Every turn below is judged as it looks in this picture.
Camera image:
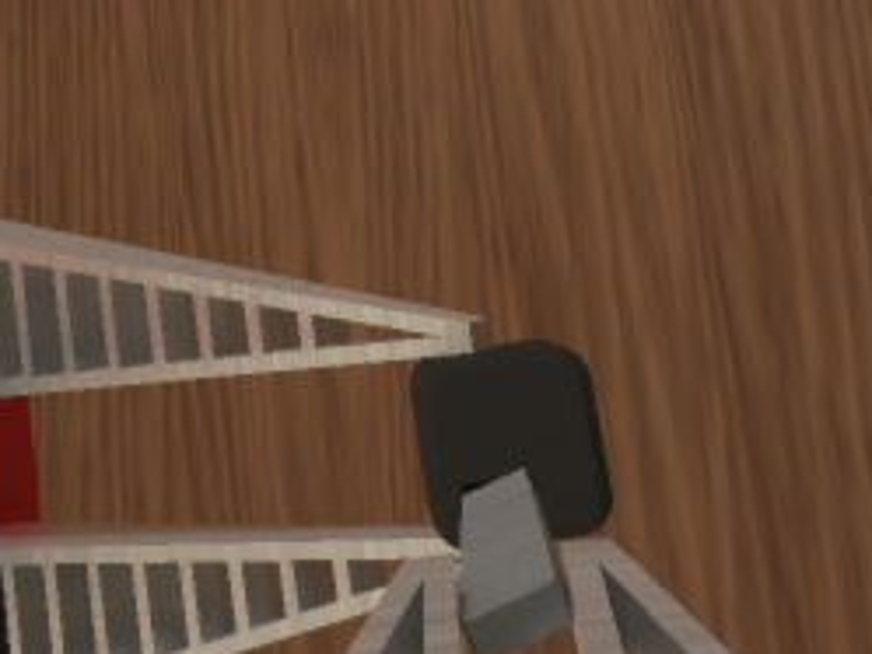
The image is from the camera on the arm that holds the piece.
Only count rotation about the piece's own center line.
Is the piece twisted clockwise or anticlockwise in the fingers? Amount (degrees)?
anticlockwise, 18°
